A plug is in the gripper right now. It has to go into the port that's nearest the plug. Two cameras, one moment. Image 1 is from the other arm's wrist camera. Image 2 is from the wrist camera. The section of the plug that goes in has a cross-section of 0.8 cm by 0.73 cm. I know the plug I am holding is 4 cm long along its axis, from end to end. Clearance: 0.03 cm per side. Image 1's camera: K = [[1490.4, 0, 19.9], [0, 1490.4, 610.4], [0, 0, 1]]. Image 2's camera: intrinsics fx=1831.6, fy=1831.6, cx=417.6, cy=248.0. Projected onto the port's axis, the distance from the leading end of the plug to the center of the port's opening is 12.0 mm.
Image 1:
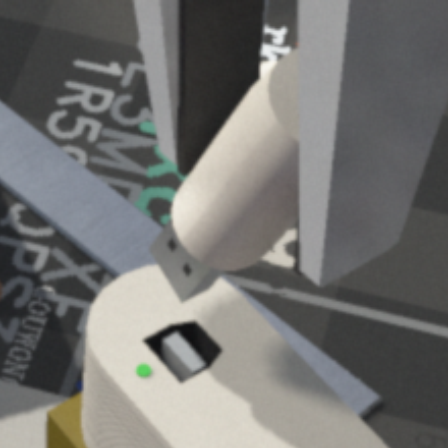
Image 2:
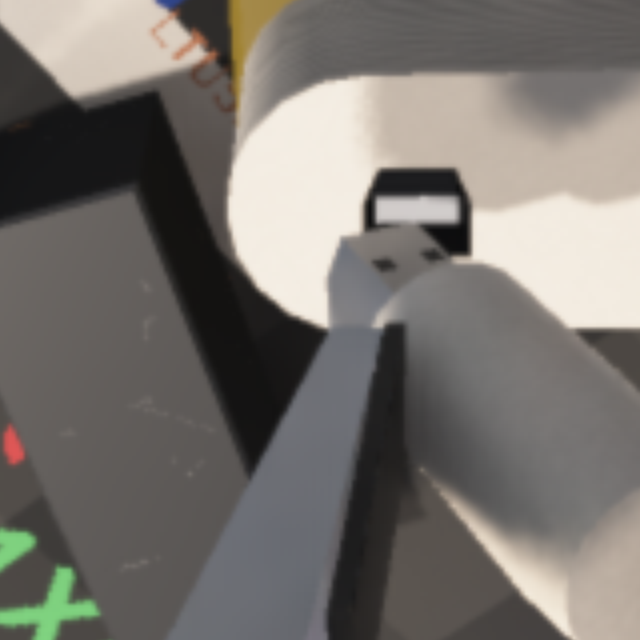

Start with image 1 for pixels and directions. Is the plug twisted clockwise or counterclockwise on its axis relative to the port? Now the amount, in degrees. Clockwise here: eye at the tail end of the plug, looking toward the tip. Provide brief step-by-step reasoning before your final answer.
Across its tip, its midline runs from (171, 237) to (204, 292)
Matched to the port, that would run from (170, 237) to (204, 292)
So it's rolled about 0°
Final answer: 0°
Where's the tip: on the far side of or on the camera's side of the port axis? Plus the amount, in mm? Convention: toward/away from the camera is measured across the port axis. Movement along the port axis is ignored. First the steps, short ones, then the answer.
Image 1: tip at (187, 264), port at (185, 348)
Image 2: tip at (377, 274), port at (416, 214)
Let g be the gap along the axis, d the offset away from image 1's camera, and s the offset to the right in image 1
s ≈ -1.3 mm
In image 1 it looks 10.1 mm out along the axis: 0.63 g + 0.78 d = 10.1
In image 2 it looks 4.0 mm out along the axis: 0.45 g - 0.66 d - 0.6 s = 4.0
Solving: g = 12.0 mm, d = 3.3 mm
Final answer: Far side, 3.3 mm
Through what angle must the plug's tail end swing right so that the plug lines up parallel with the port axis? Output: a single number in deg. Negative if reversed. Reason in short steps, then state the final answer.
Tip at (187, 264)
30 mm back along its center line: (284, 145)
If it were straight, that would be at (214, 73)
The difference has a component of 79.2 px right
At about 9.48 px/mm, that's 79.2 / 9.48 = 8.4 mm
Its tail end leans asin(8.4 / 30) = 16° that way, so its tip points left
Final answer: -16
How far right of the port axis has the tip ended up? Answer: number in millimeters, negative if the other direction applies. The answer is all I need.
-1.3
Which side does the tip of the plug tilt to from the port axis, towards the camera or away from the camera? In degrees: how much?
Away, 14°
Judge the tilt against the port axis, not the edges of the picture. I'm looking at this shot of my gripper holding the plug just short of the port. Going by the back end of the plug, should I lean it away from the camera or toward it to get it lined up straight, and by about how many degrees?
Away from the camera, 14°
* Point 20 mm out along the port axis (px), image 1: (201, 241)
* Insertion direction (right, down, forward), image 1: [0.00, 0.48, 0.88]
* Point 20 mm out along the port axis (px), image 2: (428, 346)
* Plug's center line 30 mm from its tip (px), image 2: (575, 483)
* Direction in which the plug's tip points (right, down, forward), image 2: [-0.40, -0.39, 0.83]
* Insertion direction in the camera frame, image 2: [-0.04, -0.47, 0.88]
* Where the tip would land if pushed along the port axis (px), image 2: (374, 199)
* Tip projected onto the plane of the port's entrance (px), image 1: (178, 327)
